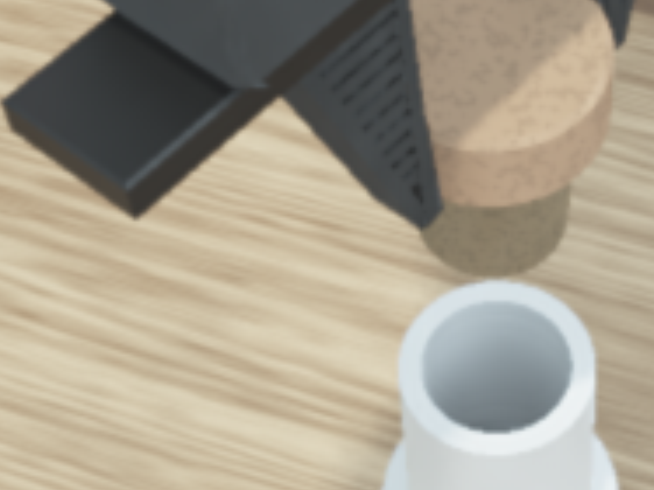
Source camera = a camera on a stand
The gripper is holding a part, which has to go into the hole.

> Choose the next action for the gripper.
It's lined up and straight, so guide it straight in.
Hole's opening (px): (496, 366)
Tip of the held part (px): (492, 213)
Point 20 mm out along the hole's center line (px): (494, 296)
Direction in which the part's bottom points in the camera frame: [0.02, 0.66, 0.75]
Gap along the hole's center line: 41.9 mm
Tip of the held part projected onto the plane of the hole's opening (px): (496, 366)
